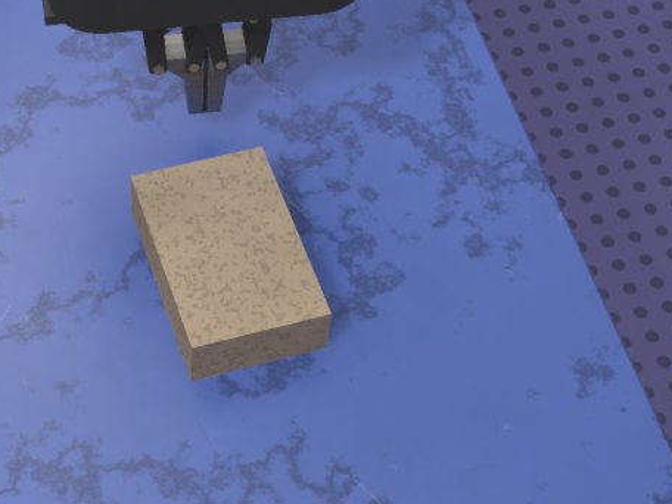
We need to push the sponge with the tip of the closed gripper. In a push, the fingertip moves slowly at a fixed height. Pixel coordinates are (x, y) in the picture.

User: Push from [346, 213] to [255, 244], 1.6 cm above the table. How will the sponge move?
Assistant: It slides along with almost no turn.
